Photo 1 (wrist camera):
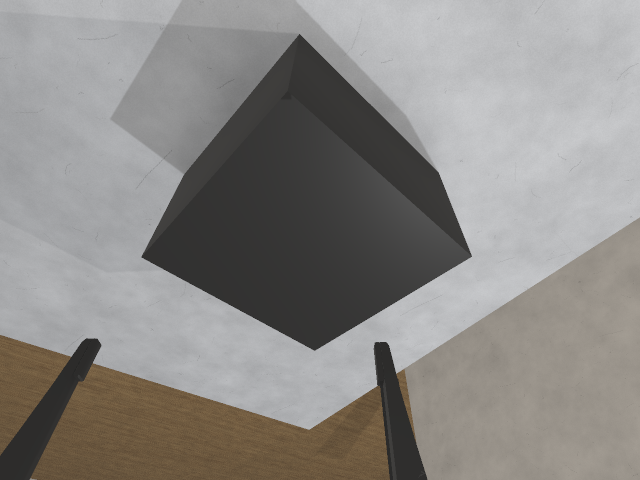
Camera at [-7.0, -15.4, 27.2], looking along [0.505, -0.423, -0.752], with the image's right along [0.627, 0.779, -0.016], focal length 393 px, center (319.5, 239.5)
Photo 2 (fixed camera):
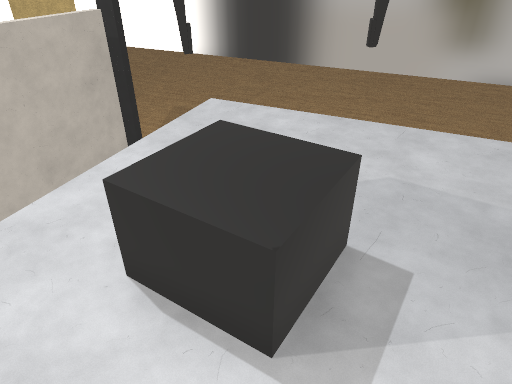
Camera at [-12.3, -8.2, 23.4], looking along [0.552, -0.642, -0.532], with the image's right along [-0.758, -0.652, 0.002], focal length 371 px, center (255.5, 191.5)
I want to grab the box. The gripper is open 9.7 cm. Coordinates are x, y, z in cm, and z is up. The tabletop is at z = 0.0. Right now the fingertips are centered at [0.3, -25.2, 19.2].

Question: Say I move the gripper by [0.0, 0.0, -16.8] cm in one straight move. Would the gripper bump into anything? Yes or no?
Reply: Yes

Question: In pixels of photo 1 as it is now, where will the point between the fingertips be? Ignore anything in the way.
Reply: [280, 129]

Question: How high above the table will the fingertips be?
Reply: 2.4 cm

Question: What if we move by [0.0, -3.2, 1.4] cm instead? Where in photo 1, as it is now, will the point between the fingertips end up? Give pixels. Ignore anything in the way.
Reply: [168, 408]

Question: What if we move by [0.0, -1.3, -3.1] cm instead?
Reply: [227, 292]

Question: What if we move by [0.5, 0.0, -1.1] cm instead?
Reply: [251, 325]
